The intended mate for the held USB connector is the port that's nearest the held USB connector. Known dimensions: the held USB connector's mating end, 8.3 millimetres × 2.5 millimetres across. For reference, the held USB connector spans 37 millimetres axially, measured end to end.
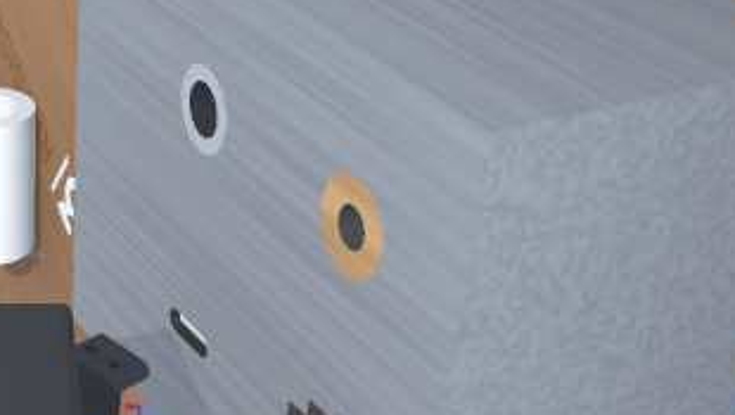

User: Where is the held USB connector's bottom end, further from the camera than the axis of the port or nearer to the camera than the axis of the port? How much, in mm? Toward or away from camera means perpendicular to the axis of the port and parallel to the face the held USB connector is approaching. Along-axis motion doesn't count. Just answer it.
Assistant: 1 mm further
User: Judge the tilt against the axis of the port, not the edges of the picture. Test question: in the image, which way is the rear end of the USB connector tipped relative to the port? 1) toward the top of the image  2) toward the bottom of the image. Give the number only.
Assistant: 2
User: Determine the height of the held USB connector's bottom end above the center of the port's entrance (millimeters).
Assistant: 8
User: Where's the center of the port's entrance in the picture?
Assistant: (188, 332)
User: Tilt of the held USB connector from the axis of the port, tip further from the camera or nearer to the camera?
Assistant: Further
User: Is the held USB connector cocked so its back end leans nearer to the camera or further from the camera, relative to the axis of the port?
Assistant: Nearer
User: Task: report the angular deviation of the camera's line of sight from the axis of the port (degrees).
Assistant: 65
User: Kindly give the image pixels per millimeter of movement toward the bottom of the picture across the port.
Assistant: 9.1
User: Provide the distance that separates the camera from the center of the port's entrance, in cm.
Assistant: 18.4 cm
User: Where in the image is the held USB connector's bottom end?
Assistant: (124, 355)
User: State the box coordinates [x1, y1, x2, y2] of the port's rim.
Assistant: [170, 308, 207, 357]
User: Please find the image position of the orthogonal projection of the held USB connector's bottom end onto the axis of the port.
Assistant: (124, 348)
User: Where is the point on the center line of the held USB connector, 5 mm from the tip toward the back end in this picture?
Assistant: (90, 371)
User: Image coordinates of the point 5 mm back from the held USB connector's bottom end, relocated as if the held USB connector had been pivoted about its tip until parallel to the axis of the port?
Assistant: (82, 365)
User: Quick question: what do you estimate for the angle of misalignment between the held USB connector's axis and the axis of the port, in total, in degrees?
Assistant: 17
